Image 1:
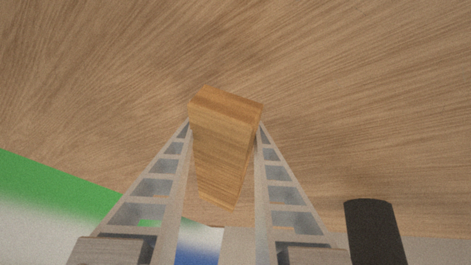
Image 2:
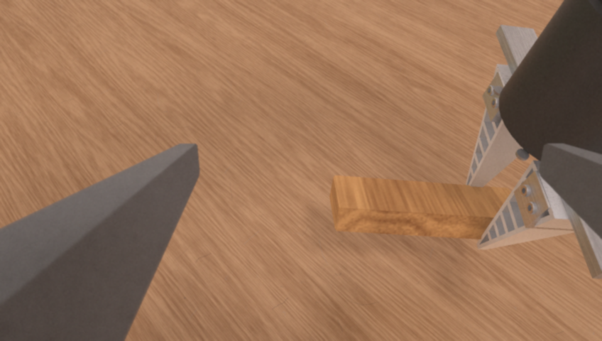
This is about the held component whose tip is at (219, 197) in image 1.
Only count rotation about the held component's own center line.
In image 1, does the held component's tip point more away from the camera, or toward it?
away

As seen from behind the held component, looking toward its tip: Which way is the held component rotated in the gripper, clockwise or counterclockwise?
clockwise
